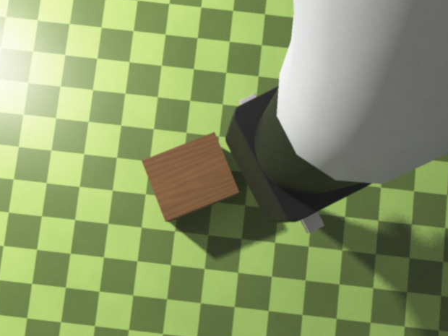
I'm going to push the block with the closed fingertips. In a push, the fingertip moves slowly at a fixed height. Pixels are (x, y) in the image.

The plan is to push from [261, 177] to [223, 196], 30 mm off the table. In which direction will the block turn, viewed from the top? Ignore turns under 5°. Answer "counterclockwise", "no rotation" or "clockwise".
clockwise
